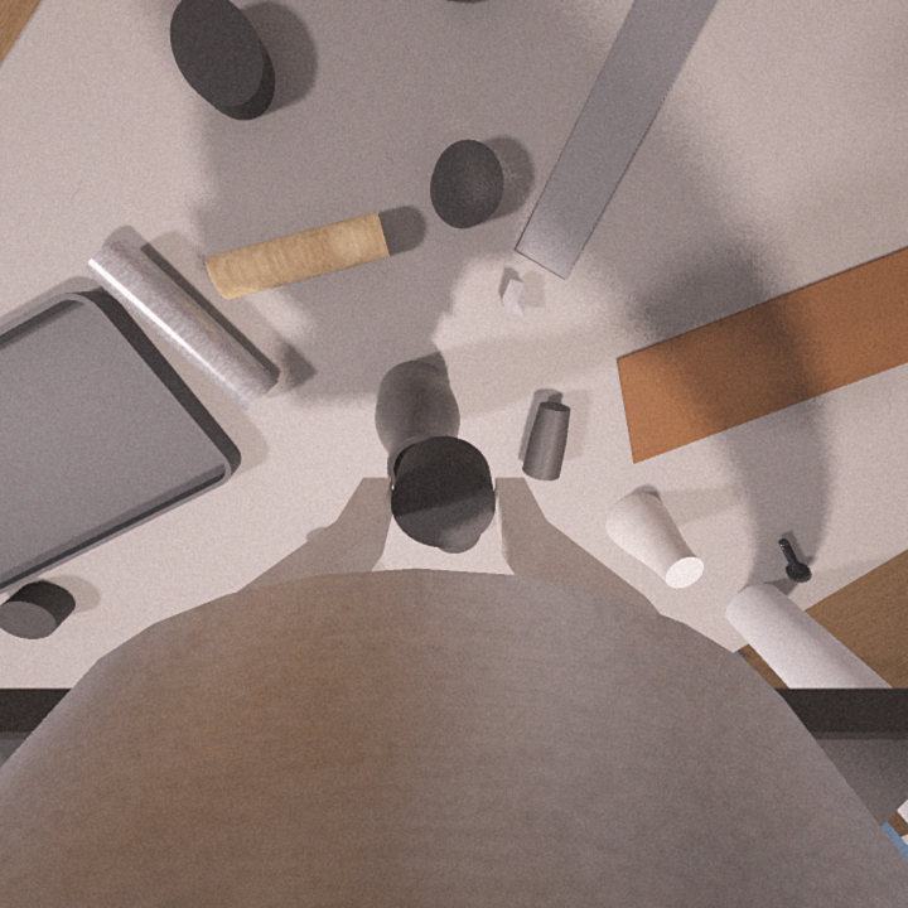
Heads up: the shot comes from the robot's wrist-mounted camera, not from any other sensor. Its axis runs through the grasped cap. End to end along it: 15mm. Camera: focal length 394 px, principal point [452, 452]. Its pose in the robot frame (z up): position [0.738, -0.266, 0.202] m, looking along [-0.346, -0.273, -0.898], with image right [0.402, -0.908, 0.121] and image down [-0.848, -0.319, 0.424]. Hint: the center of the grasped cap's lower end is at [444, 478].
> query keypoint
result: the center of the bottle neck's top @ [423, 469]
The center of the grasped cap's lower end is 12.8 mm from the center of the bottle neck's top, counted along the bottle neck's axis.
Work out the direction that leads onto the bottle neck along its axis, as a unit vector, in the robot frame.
[0.00, 0.00, -1.00]
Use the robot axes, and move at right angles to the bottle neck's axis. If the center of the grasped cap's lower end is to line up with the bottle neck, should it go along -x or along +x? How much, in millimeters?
-x, 5.2 mm
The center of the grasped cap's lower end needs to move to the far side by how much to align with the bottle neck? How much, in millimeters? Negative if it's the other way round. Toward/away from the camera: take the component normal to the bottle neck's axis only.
2.4
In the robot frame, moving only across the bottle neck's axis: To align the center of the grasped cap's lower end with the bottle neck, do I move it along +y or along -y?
+y
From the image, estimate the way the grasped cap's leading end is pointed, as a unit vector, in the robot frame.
[0.05, -0.11, -0.99]
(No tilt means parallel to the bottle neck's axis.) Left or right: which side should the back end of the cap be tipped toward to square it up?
Right
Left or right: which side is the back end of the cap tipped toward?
Left
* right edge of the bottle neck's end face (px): [458, 463]
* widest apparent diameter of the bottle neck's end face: 70 px
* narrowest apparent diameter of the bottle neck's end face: 62 px
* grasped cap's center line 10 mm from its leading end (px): [443, 495]
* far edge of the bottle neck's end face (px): [429, 498]
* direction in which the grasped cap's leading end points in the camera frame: [0.00, -0.43, 0.90]
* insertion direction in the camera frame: [-0.12, -0.42, 0.90]
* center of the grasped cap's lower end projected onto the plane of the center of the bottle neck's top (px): [440, 460]
